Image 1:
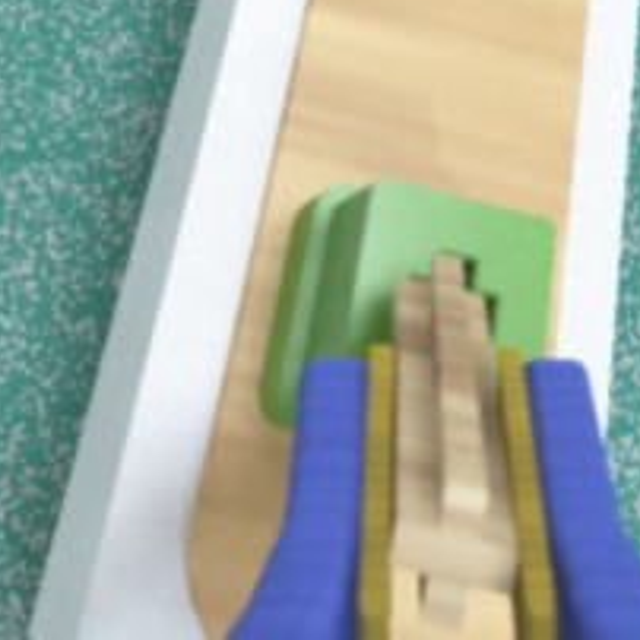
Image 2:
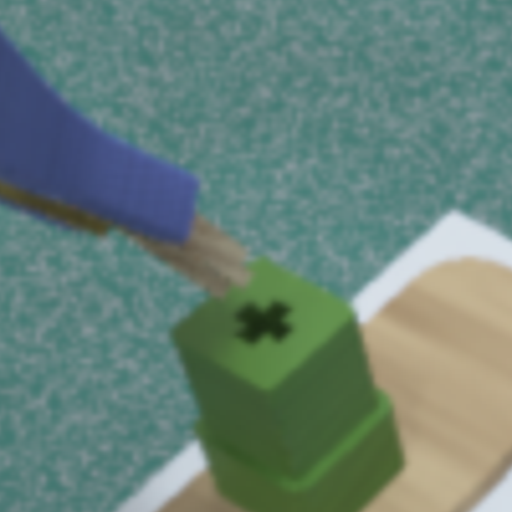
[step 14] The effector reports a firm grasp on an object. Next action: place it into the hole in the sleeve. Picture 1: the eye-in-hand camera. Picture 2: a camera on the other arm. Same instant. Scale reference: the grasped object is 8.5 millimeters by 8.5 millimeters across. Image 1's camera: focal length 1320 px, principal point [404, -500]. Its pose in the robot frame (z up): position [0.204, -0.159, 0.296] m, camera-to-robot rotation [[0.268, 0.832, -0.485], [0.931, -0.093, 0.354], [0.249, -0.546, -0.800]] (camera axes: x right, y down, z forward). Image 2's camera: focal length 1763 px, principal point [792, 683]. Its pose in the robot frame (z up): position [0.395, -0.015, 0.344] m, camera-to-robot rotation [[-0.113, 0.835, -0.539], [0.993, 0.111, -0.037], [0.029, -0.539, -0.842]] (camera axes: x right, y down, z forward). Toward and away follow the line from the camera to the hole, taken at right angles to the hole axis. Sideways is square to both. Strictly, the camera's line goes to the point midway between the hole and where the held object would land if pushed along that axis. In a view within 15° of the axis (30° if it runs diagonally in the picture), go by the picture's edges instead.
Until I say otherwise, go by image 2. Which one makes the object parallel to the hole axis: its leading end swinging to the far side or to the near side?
near side

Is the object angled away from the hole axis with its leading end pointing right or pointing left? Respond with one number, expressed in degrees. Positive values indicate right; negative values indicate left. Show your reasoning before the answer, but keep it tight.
Leading end at [229, 272]
10 mm back along its center line: [186, 242]
If it were straight, that would be at [213, 223]
The difference has a component of 31.2 px left
At about 6.98 px/mm, that's 31.2 / 6.98 = 4.5 mm
Its tail end leans asin(4.5 / 10) = 27° that way, so its leading end points right
So: 27

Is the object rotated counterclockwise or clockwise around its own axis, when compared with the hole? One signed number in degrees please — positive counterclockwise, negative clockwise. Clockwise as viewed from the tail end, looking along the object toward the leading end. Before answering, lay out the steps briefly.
Across its leading end, its midline runs from [216, 297] to [242, 248]
Matched to the hole, that would run from [215, 297] to [243, 248]
So it's rolled about 1° counterclockwise
So: 1

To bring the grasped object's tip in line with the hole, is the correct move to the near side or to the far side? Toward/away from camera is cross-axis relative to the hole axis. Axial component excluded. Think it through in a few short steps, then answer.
Image 2: leading end at [229, 272], hole at [263, 321]
Image 1: leading end at [438, 300], hole at [452, 308]
Let g be the gap along the axis, d the offset away from image 2's camera, and s the offset to the right in image 2
s ≈ -2.7 mm
In image 2 it looks 8.1 mm out along the axis: 0.72 g + 0.69 d = 8.1
In image 1 it looks -0.8 mm across the axis (down is positive): -0.83 d - 0.56 s = -0.8
Solving: g = 8.6 mm, d = 2.8 mm
So: near side

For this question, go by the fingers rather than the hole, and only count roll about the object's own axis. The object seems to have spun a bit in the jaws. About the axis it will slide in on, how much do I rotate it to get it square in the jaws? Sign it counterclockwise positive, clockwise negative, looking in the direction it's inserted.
13°

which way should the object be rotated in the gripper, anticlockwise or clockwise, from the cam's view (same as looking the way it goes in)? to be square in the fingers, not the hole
anticlockwise
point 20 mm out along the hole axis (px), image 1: [512, 295]
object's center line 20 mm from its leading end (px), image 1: [444, 399]
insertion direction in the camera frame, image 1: [-0.25, 0.55, 0.80]
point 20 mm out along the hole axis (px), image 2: [233, 224]
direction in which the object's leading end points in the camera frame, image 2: [0.34, 0.24, 0.91]
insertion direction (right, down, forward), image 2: [-0.03, 0.54, 0.84]
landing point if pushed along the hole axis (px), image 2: [242, 312]
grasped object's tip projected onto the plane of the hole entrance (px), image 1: [416, 305]

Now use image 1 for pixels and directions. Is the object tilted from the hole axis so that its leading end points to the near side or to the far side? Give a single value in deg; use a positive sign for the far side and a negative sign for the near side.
19

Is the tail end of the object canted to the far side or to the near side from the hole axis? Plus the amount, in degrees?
near side, 19 degrees
